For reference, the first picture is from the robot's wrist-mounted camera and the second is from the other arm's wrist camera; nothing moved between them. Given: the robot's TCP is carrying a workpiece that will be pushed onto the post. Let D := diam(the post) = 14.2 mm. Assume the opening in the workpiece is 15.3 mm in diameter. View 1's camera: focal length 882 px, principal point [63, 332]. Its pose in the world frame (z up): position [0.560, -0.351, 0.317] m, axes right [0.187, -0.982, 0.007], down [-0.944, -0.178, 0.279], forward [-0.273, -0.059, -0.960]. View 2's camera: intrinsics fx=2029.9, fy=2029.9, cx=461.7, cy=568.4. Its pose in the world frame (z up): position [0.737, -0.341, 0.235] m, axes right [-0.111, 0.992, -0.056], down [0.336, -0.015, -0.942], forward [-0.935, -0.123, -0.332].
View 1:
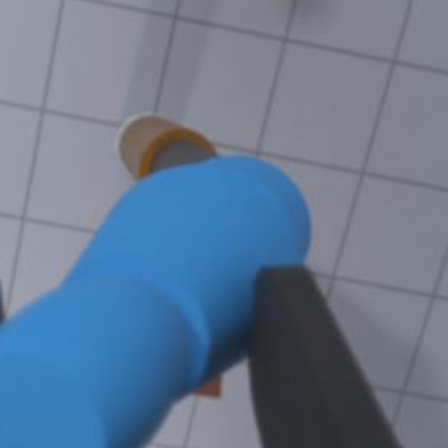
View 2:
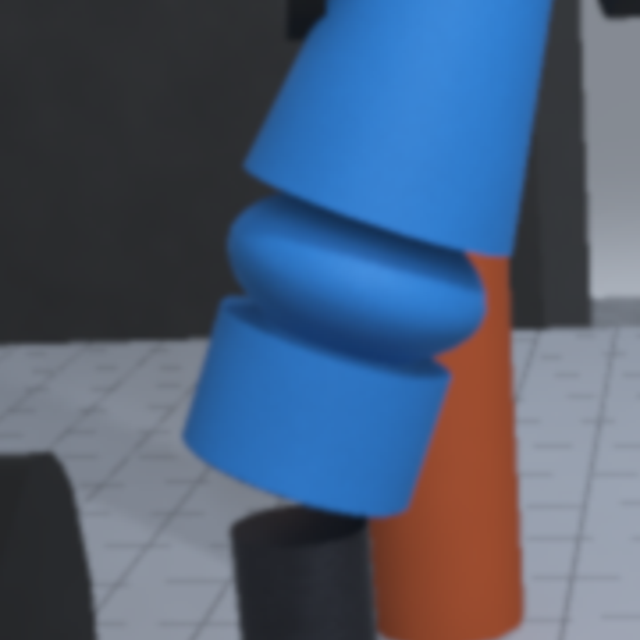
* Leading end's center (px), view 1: [234, 230]
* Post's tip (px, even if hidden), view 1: [229, 209]
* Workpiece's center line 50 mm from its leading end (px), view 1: [146, 316]
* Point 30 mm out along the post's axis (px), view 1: [272, 242]
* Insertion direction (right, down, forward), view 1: [-0.01, -0.28, 0.96]
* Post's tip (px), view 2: [299, 525]
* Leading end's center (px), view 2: [295, 471]
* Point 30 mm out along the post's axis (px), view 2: [273, 229]
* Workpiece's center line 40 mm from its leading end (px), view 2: [417, 88]
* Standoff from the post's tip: 0.5 cm
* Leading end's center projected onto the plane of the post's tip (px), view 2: [299, 516]
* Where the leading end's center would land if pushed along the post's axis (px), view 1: [228, 225]
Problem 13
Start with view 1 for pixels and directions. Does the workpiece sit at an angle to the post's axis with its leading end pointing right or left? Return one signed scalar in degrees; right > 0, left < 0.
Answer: +22
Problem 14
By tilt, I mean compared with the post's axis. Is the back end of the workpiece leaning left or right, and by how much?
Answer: Left, 22°
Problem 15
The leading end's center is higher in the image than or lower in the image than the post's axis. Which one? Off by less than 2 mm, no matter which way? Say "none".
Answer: Lower
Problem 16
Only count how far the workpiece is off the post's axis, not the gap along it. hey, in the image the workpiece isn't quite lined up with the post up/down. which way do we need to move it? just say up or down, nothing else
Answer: up
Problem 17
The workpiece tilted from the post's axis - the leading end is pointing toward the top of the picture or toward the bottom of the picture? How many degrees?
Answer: Up, 2°
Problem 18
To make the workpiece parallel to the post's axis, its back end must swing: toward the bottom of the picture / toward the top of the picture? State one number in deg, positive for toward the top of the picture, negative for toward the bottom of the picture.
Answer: +2
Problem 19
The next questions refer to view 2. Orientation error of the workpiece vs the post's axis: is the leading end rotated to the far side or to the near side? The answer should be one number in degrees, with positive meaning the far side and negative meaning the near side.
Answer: -1
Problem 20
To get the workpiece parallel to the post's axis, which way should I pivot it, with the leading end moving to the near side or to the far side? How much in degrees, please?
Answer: Far side, 1°
